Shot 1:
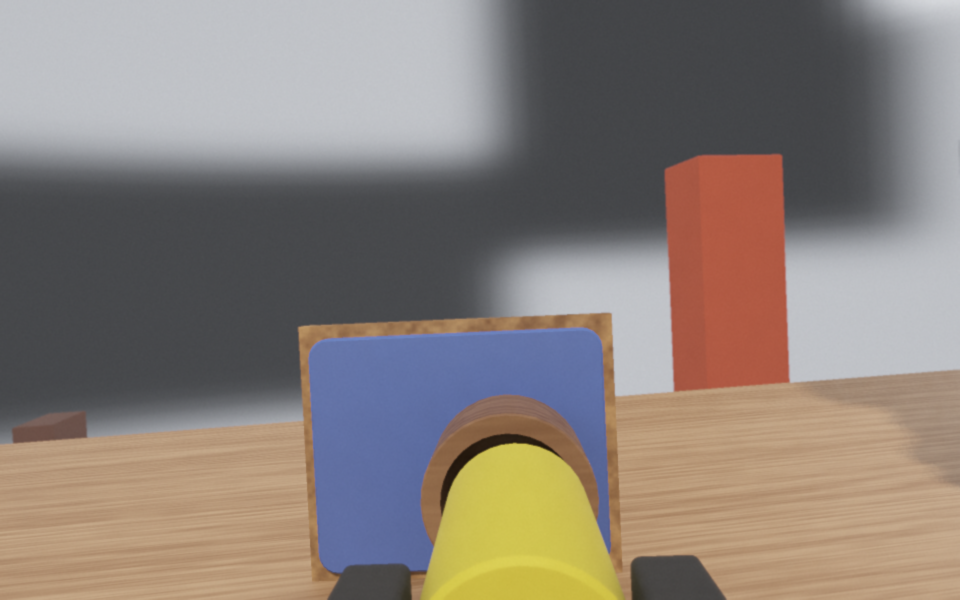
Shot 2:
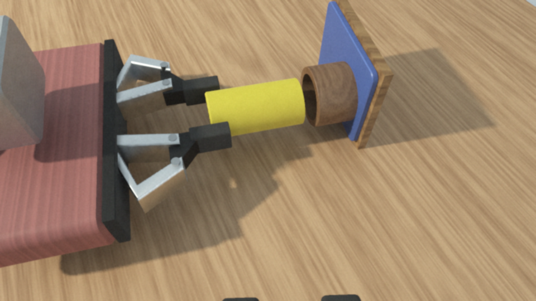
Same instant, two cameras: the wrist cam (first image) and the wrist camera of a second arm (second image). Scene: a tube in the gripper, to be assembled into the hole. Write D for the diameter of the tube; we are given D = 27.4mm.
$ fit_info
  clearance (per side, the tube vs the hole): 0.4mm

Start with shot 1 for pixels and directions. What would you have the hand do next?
Move the tube 1.5 mm to the left. Then push it straight in.
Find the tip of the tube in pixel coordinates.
(517, 514)
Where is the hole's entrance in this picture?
(509, 502)
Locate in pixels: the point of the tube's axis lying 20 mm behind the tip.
(519, 557)
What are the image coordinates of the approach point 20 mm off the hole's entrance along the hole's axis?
(509, 540)
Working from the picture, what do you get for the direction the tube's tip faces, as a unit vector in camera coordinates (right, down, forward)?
[0.04, -0.03, 1.00]
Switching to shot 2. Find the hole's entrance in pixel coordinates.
(309, 97)
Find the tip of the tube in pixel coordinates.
(298, 101)
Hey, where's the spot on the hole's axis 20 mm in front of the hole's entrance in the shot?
(276, 102)
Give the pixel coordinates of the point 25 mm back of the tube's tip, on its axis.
(257, 107)
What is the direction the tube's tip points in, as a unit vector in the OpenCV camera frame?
[0.97, -0.18, 0.15]
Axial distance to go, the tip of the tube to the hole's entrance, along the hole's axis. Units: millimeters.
7.4 mm
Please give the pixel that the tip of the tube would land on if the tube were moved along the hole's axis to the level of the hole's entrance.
(309, 99)
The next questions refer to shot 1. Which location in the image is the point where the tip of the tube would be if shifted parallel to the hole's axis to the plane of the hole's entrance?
(516, 502)
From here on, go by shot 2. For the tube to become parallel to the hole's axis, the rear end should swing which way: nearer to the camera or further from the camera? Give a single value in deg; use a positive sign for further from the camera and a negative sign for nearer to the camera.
0
